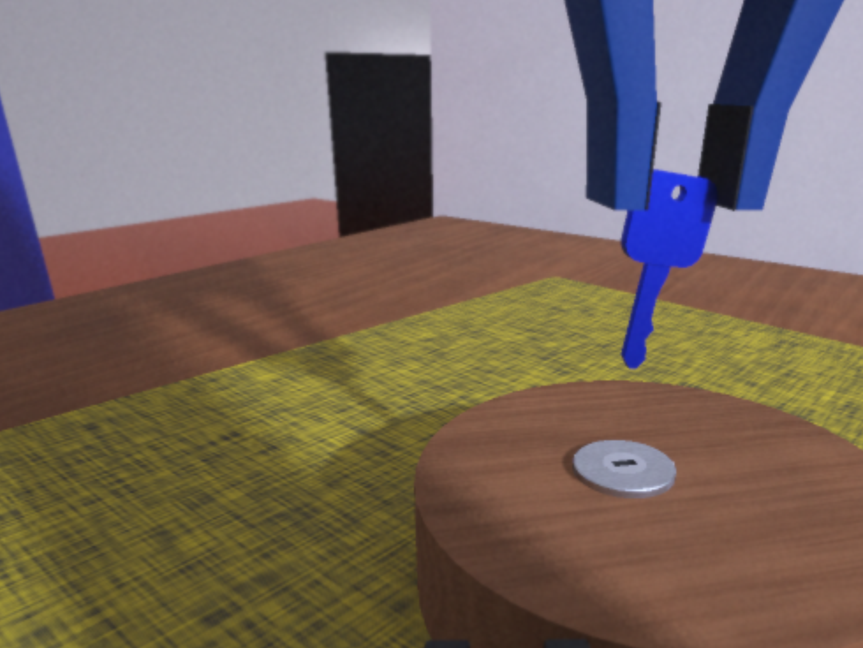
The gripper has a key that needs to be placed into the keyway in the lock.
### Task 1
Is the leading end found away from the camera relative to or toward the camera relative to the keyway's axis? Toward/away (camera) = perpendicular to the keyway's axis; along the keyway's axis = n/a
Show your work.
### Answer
Leading end at (630, 367), keyway at (624, 463)
Gap along the axis ≈ 28.7 mm
Pushed straight in, it lands at (619, 457)
Its miss has a component of 5.4 px away from the camera
Scale that way ≈ 1.61 px/mm
Offset = 5.4 / 1.61 = 3.4 mm
Final answer: away
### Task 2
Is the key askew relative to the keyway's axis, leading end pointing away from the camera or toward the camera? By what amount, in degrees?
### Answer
toward, 3 degrees
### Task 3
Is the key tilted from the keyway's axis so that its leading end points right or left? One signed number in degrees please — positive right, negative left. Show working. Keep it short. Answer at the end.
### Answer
Leading end at (630, 367)
50 mm back along its center line: (679, 180)
If it were straight, that would be at (653, 177)
The difference has a component of 25.7 px right
At about 4.09 px/mm, that's 25.7 / 4.09 = 6.3 mm
Its upper end leans asin(6.3 / 50) = 7° that way, so its leading end points left
Final answer: -7
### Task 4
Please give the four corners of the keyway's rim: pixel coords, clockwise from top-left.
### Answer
(611, 461), (633, 459), (638, 464), (615, 466)
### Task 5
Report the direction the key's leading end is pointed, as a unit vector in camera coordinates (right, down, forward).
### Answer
[-0.18, 0.89, 0.41]
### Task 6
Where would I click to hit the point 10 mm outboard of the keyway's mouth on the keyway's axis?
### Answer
(628, 432)
